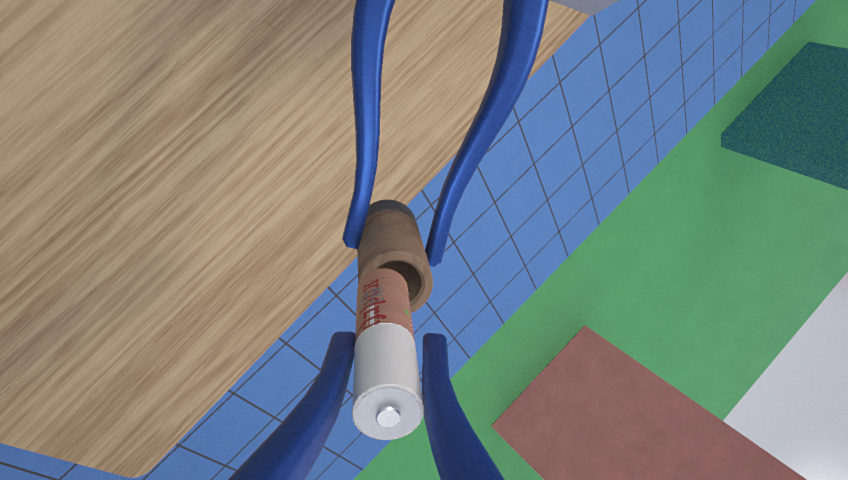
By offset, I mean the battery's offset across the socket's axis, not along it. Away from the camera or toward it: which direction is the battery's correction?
Away from the camera.
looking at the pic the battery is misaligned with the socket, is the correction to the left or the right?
to the right
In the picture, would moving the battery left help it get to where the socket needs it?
No
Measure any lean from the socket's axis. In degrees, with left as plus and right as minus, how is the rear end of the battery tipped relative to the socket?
+2°
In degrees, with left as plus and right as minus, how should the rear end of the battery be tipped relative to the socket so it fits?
-2°
